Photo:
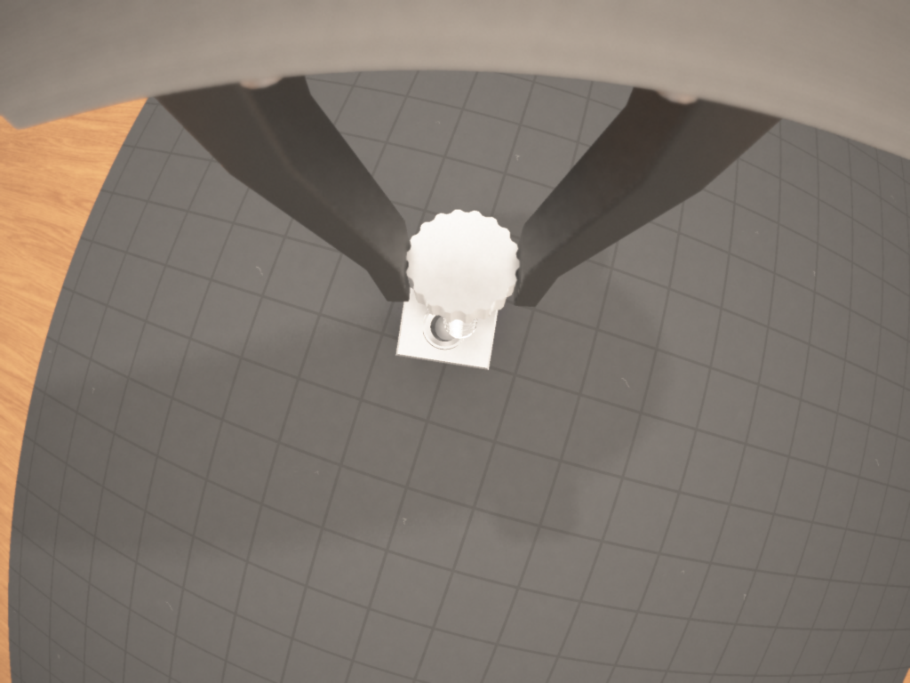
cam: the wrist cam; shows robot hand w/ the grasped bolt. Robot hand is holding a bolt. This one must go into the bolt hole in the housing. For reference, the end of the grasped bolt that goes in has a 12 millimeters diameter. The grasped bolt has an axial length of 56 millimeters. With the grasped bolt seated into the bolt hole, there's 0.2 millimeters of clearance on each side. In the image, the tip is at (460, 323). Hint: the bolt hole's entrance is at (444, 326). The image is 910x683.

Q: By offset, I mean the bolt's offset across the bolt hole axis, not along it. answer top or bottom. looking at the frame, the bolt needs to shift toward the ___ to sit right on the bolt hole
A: bottom
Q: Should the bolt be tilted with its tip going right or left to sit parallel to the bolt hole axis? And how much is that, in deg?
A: 1.1° right
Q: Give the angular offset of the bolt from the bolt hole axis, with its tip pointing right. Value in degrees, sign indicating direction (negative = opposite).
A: -1.1
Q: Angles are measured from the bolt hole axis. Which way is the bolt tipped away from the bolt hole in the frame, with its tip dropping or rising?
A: dropping
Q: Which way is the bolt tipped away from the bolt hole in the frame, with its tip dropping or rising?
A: dropping
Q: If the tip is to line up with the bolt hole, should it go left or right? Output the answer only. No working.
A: left
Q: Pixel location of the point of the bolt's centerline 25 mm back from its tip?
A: (461, 300)
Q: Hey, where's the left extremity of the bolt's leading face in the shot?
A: (444, 322)
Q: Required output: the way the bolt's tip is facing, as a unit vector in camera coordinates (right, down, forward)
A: [0.00, 0.25, 0.97]
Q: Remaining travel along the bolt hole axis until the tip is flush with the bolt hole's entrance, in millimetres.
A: Hard to tell from nearly end-on: roughly 15 to 36 mm. A side view would help.
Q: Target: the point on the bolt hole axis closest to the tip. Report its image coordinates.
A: (441, 326)
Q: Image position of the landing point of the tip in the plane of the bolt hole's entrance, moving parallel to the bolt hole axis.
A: (461, 324)
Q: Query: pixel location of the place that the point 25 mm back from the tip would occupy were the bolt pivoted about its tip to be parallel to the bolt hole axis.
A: (459, 321)
